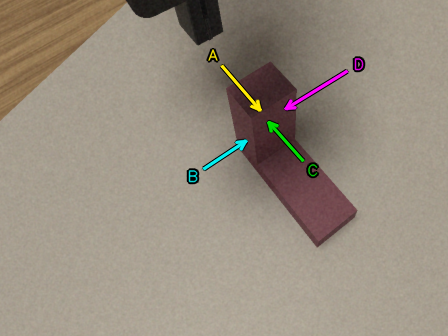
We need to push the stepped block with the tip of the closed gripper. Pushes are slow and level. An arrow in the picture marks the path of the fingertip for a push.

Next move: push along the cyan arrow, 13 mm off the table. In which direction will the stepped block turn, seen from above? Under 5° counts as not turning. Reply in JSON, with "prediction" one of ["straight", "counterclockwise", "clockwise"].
{"prediction": "clockwise"}
